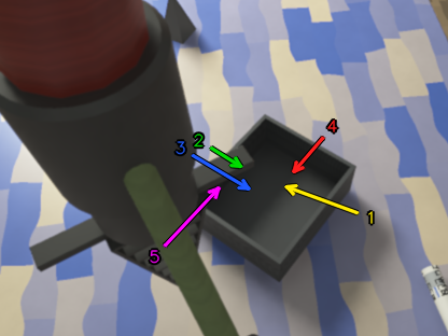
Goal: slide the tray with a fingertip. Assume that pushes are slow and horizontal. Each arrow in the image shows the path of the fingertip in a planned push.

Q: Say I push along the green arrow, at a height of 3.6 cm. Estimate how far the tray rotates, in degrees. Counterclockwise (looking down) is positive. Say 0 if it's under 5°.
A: 0

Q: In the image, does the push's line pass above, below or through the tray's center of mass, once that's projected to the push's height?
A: Through it

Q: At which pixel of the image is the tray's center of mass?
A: (271, 197)

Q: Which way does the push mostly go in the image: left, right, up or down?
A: right

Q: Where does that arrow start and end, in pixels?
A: From (211, 148) to (240, 166)
